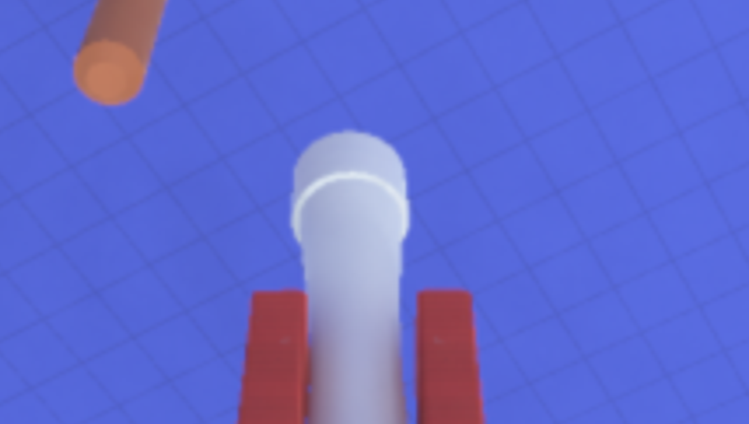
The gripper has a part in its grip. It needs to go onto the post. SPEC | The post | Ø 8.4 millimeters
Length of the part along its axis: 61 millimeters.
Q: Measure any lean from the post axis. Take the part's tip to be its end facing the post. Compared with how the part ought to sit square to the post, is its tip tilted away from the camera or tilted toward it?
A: Toward it
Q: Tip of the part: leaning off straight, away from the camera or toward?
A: Toward
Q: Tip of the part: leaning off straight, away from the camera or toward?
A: Toward
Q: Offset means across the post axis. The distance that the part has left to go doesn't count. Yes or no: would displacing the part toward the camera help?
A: Yes
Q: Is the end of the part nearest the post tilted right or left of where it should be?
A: left
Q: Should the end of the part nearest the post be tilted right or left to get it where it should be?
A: right
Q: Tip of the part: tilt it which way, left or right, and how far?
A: 2.3° to the right
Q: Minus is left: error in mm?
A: 30.3 mm
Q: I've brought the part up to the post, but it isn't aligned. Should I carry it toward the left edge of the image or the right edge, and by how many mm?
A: The left edge, 30.3 mm
